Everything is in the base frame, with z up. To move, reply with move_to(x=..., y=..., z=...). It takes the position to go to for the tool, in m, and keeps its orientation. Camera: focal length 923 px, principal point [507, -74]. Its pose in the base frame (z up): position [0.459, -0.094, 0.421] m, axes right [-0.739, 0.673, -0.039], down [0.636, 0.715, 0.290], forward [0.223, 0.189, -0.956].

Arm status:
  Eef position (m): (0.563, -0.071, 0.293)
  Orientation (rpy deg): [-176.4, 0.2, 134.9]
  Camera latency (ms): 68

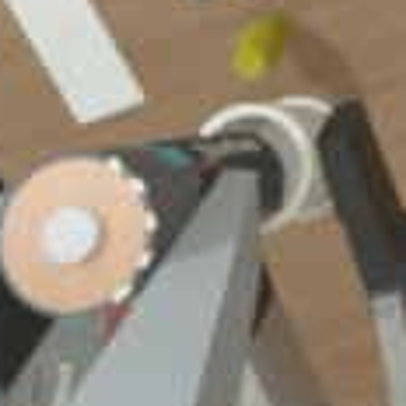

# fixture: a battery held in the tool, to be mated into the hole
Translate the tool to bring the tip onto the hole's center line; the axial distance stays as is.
move_to(x=0.562, y=-0.073, z=0.292)
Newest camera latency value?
68 ms
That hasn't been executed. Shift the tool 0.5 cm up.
move_to(x=0.563, y=-0.071, z=0.298)
